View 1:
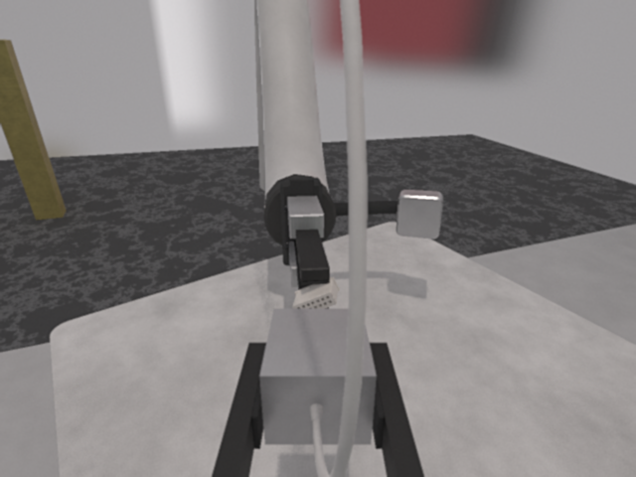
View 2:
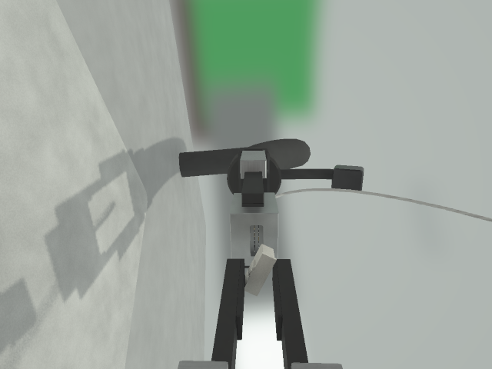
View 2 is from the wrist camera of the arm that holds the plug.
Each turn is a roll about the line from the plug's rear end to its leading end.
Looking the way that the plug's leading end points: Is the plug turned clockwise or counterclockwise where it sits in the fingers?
Clockwise

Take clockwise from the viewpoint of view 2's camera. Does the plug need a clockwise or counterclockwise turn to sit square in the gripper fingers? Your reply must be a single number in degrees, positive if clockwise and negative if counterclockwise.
-26.4

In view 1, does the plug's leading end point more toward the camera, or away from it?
Toward
